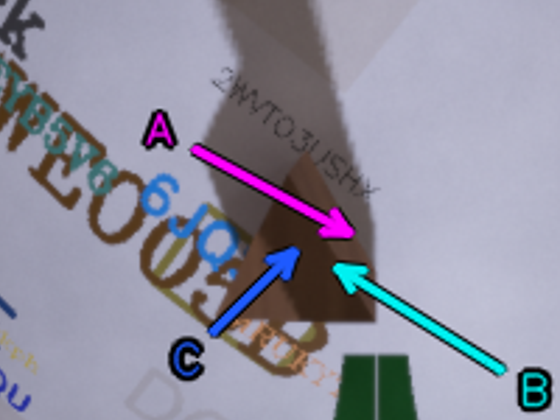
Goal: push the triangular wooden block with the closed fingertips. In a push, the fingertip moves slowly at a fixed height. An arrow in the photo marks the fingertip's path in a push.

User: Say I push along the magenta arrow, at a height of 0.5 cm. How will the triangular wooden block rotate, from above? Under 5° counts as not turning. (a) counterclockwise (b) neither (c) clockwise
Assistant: c

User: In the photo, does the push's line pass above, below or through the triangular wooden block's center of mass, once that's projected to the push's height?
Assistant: Above it

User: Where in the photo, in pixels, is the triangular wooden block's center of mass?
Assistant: [300, 251]

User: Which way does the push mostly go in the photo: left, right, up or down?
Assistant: right

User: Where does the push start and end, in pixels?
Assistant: From [195, 149] to [348, 233]
